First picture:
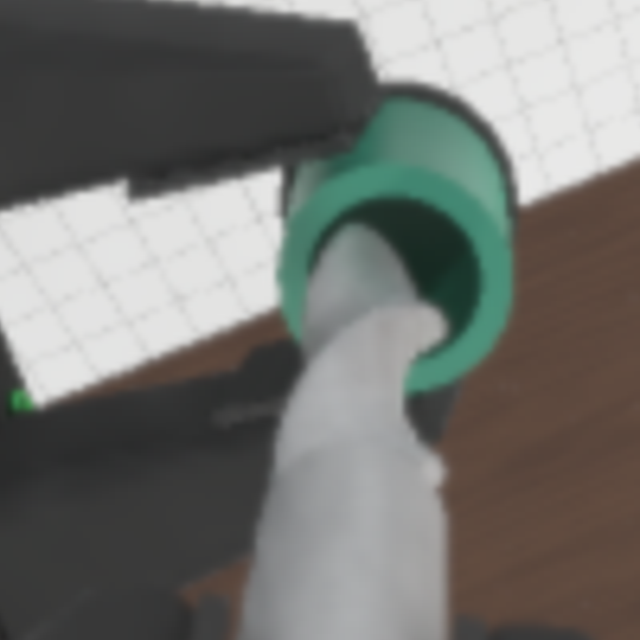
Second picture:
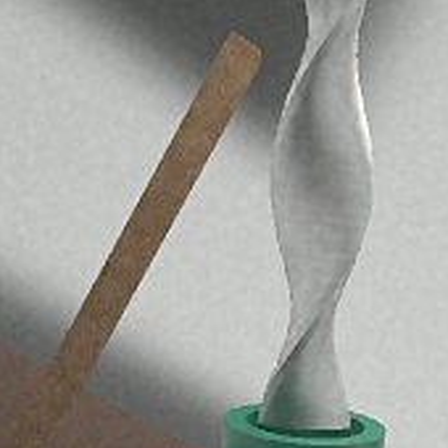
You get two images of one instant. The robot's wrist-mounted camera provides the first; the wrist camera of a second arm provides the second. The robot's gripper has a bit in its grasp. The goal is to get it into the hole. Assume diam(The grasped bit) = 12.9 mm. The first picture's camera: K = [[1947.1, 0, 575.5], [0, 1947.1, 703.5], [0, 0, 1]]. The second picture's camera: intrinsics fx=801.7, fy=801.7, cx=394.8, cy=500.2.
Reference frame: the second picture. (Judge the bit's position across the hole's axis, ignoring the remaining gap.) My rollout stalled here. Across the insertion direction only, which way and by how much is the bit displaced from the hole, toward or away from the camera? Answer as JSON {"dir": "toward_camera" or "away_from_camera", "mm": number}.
{"dir": "toward_camera", "mm": 1.6}
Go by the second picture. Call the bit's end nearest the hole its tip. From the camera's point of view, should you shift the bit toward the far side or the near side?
The far side
